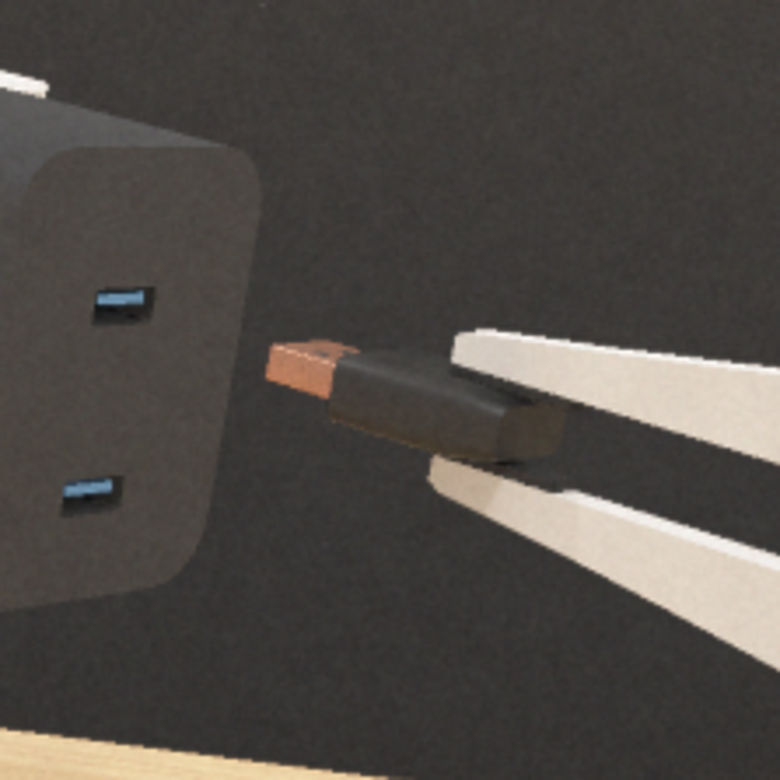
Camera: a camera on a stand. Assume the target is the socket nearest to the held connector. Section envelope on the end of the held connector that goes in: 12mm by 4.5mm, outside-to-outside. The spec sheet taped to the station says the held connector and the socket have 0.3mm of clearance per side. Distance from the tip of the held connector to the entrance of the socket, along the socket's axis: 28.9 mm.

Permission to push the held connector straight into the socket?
Yes. It's lined up and straight, so slide it straight in.
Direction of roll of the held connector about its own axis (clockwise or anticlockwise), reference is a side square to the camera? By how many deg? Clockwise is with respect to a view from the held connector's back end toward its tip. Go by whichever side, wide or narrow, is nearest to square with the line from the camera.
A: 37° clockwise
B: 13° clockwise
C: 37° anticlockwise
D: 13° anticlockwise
D
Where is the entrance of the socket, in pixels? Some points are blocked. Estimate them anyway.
[124, 306]
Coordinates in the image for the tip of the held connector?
[295, 359]
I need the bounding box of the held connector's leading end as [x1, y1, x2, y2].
[264, 339, 326, 378]
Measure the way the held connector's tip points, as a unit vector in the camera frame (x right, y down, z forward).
[-0.72, -0.26, 0.65]
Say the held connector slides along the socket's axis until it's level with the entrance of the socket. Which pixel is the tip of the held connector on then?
[123, 306]
